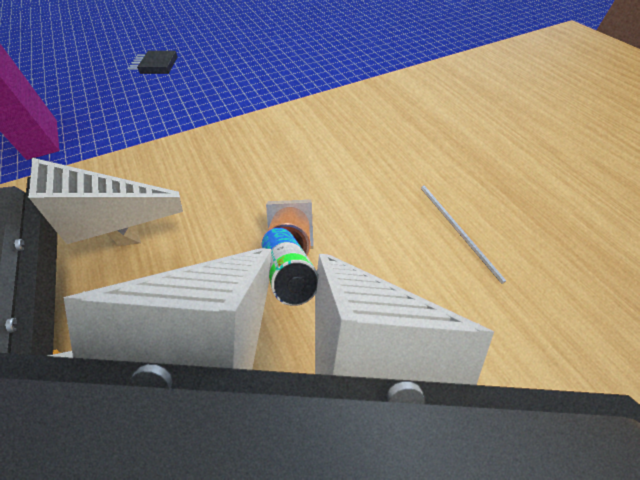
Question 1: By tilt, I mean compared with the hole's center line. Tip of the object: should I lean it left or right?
Right.

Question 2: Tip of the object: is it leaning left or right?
Left.

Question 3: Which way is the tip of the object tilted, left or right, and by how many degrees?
Left, 9 degrees

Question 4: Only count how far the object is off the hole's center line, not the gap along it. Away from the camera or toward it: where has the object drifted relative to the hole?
Toward it

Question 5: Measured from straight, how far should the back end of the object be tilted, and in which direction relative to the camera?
6°, away from the camera

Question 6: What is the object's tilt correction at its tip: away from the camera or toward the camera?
The tip needs 6° toward the camera.

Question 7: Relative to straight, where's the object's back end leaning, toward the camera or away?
It's leaning toward the camera.

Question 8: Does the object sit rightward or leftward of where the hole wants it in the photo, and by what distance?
Leftward, 4.0 mm

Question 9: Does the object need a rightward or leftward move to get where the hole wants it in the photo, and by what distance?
Rightward, 4.0 mm
